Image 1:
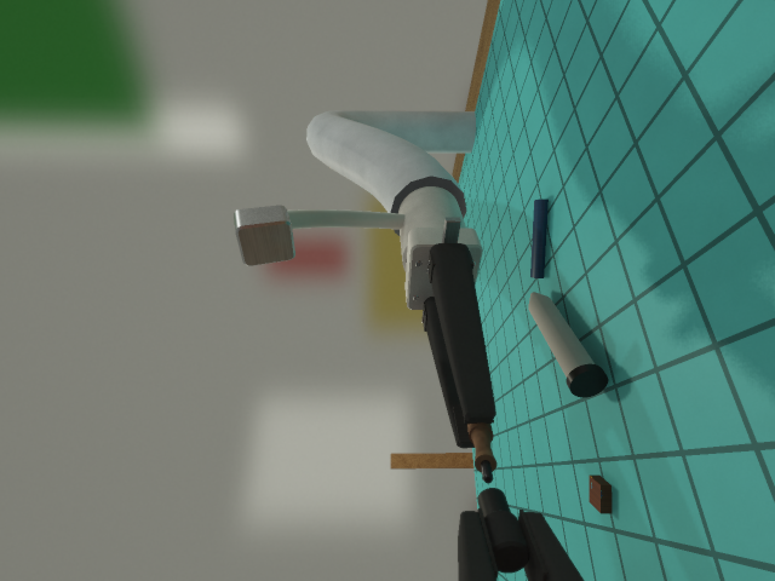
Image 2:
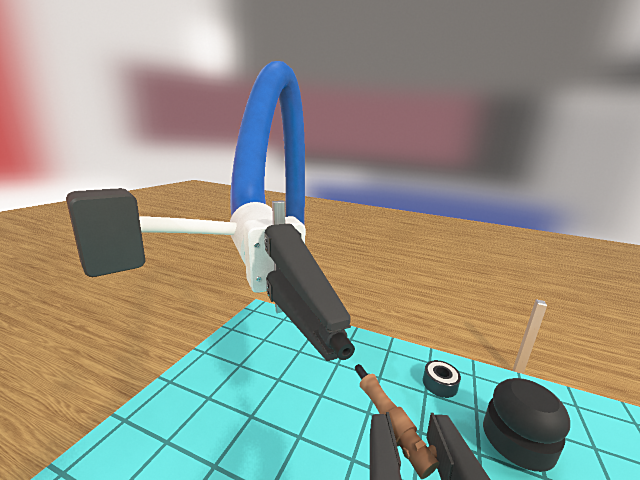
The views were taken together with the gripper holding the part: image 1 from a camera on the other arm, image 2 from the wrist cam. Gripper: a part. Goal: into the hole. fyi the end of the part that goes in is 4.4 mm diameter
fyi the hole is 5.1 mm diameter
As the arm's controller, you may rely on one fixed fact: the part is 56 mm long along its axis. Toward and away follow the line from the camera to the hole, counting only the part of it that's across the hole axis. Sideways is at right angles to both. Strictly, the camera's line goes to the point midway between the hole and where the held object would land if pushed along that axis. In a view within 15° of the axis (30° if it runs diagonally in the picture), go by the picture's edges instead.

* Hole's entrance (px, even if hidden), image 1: [491, 498]
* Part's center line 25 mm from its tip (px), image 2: [384, 405]
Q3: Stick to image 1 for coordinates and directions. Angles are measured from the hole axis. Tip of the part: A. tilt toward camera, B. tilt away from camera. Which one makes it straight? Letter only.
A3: B
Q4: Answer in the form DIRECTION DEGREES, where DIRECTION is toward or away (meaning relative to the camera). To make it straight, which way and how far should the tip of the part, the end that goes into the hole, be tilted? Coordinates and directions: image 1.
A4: away 5
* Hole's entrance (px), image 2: [346, 352]
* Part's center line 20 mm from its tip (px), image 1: [483, 449]
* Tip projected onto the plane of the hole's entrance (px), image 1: [494, 501]
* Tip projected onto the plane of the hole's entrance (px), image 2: [347, 353]
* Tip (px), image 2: [357, 366]
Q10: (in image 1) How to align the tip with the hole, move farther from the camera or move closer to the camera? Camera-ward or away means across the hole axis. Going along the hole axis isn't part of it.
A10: Closer
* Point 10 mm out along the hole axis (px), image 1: [485, 479]
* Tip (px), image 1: [488, 480]
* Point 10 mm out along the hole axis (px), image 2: [355, 363]
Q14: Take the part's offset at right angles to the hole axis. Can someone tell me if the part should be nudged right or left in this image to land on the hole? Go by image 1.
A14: It should be nudged left.
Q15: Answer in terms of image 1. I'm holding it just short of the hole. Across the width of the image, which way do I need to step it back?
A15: To the left.
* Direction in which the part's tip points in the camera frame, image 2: [-0.46, -0.45, 0.76]
